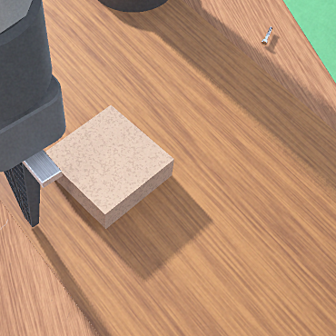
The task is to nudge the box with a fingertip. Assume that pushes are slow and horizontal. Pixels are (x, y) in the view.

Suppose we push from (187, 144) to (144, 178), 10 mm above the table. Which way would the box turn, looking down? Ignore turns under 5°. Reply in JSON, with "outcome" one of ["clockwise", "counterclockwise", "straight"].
{"outcome": "clockwise"}
